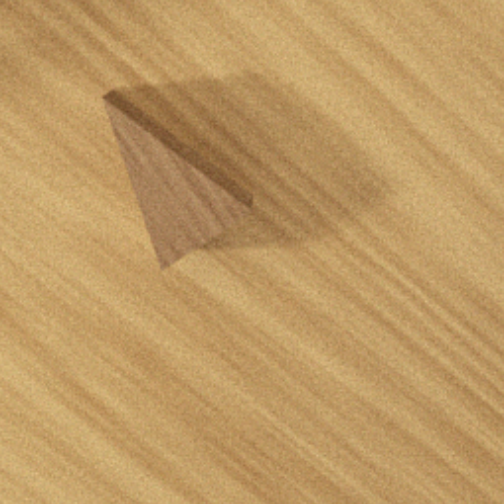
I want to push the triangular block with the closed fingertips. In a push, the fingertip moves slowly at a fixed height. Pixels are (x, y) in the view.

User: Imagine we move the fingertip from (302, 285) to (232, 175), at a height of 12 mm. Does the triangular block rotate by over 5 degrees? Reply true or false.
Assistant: true
